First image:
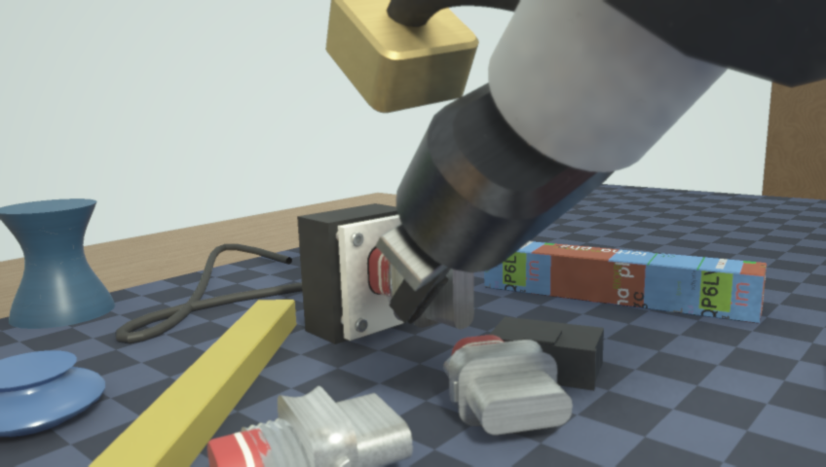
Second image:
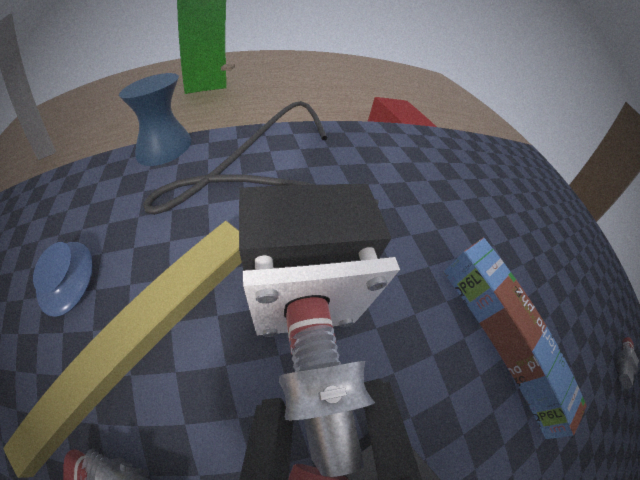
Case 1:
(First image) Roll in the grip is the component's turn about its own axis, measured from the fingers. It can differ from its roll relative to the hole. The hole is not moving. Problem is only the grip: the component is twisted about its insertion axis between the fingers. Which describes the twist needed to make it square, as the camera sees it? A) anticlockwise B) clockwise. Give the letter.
A
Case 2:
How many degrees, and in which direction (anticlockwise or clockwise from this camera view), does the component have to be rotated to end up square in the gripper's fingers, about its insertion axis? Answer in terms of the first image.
19°, anticlockwise
